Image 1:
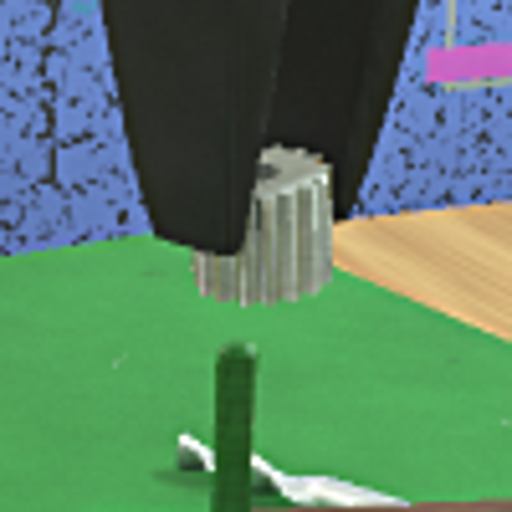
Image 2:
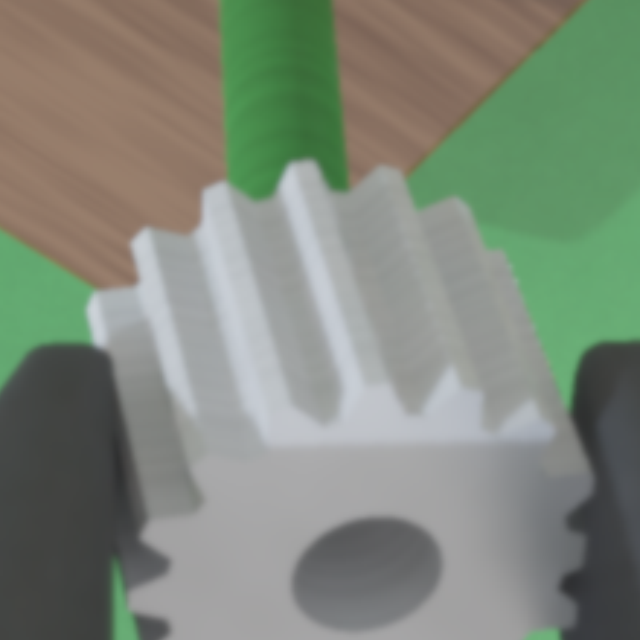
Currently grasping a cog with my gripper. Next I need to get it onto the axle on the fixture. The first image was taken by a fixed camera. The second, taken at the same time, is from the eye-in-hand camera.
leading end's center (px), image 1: (263, 278)
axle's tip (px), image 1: (237, 342)
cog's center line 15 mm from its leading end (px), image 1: (259, 182)
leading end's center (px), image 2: (297, 347)
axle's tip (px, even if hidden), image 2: (294, 281)
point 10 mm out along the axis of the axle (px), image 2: (303, 404)
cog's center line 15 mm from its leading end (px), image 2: (360, 553)
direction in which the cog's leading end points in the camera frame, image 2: [-0.12, -0.67, 0.73]
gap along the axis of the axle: 1.08 cm
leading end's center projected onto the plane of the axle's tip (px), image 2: (288, 214)
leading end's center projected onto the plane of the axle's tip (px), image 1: (260, 347)
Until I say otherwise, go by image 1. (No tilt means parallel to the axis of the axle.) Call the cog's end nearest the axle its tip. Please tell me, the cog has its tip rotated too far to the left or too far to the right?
Too far to the right.
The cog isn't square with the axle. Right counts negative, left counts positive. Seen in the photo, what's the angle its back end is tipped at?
5°
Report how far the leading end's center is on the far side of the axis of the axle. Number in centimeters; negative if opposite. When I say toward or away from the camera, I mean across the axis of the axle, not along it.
-0.23
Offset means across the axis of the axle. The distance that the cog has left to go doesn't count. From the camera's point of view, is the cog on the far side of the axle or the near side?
The near side
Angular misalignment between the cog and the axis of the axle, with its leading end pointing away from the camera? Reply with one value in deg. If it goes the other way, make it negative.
6
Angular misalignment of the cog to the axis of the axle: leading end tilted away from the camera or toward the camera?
away
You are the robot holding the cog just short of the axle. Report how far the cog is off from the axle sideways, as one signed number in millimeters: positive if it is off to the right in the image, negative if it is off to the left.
+3.5 mm
